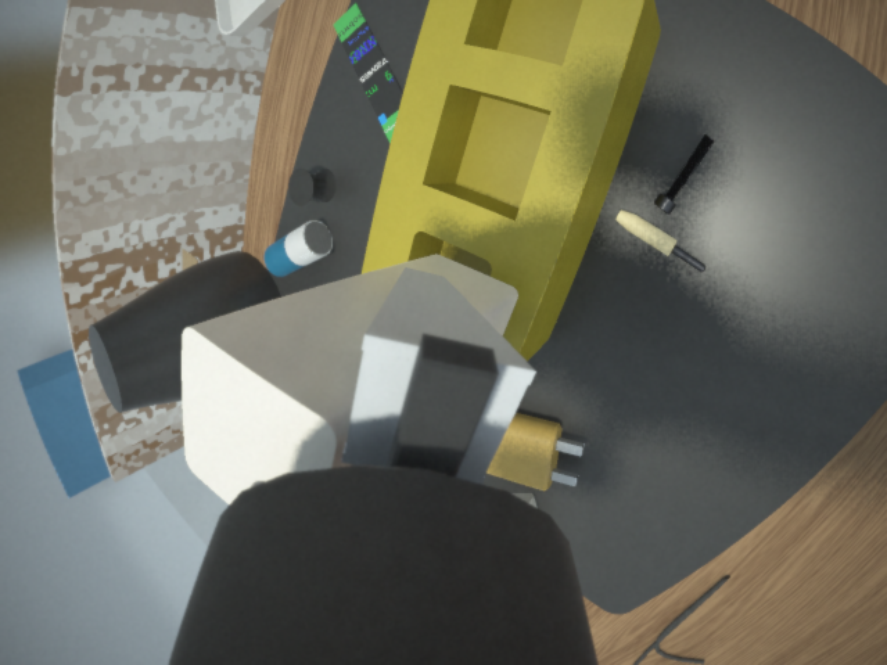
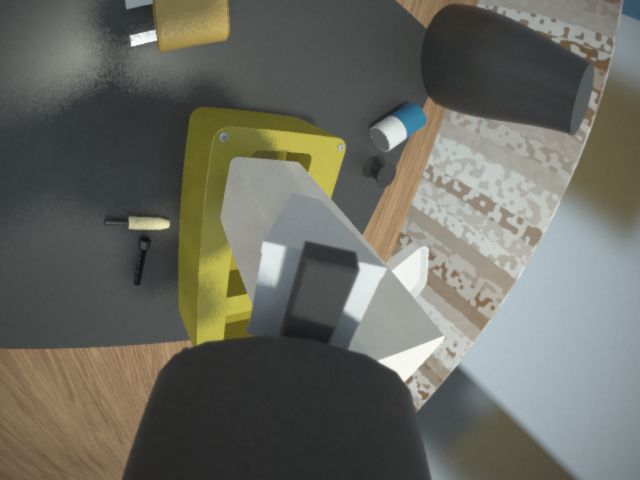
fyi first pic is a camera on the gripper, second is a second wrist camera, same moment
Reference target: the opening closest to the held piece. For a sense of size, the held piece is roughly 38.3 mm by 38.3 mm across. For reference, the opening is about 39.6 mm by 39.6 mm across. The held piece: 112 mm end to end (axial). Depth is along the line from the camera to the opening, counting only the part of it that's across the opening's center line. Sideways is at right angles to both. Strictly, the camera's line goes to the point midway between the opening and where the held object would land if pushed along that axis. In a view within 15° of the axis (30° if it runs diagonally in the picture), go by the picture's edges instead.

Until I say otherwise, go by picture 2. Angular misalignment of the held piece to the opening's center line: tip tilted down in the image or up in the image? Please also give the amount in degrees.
up, 8°
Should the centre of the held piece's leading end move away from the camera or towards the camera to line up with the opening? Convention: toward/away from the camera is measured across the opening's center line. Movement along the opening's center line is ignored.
away
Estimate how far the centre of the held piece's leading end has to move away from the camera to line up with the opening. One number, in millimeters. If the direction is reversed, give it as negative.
+14.5
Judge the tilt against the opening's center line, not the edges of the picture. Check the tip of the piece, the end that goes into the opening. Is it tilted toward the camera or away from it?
Away from it
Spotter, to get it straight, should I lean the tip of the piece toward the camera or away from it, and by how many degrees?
Toward the camera, 2°
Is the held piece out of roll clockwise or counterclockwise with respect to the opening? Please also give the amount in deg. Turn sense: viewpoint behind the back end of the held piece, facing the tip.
0°
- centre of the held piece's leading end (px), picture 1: (459, 314)
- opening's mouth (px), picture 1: (441, 286)
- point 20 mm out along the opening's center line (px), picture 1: (415, 297)
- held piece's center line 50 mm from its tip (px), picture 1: (398, 353)
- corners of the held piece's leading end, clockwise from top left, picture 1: (431, 251), (520, 290), (486, 376), (405, 335)
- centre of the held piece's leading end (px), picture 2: (260, 192)
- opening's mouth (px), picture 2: (277, 183)
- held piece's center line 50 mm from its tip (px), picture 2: (296, 254)
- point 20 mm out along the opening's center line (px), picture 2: (294, 198)
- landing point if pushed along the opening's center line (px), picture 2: (250, 182)
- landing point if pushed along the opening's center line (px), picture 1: (474, 306)
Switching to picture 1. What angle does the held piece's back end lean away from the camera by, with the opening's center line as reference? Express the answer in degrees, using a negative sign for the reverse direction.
-8
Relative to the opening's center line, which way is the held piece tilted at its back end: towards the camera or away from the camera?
towards
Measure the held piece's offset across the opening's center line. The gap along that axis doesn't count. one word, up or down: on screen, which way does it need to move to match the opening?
up
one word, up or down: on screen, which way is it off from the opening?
down
